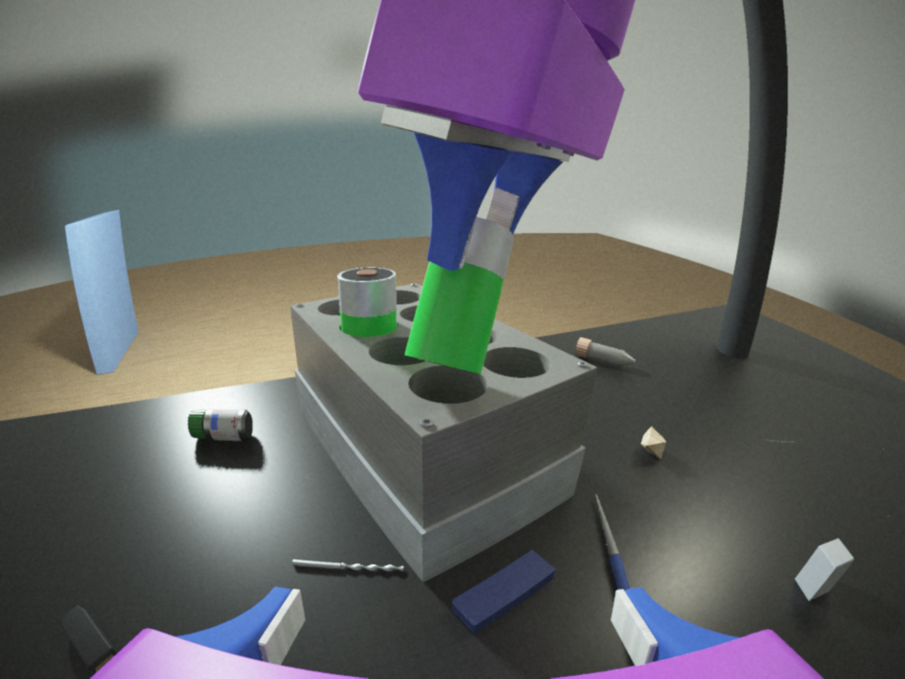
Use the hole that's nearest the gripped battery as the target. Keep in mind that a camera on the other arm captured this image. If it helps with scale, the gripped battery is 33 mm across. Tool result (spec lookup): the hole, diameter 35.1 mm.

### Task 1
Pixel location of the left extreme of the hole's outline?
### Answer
(408, 381)
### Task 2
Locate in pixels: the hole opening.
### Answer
(448, 382)
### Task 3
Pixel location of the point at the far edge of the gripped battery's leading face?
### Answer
(439, 364)
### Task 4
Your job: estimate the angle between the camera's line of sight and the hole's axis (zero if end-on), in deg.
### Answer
61.2°
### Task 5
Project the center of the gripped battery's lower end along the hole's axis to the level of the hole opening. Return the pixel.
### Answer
(442, 387)
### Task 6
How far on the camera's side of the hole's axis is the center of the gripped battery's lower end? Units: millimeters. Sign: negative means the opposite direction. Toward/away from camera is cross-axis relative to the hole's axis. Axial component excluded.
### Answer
4
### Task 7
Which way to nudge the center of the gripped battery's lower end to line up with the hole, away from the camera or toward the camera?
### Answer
Away
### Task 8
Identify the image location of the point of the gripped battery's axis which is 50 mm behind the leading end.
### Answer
(471, 252)
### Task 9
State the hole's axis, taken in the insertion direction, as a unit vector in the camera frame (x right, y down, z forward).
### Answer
[-0.03, 0.92, 0.39]
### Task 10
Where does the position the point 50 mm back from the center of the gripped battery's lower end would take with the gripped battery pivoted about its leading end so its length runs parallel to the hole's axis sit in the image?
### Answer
(445, 246)
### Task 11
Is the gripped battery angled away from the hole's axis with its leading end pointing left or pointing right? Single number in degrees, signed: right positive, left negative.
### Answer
-12.7
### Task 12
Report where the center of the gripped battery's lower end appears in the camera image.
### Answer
(442, 365)
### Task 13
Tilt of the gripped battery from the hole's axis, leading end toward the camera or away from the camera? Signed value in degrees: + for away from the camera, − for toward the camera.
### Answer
-26.6
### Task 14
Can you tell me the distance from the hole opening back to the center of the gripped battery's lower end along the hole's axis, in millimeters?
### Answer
11 mm
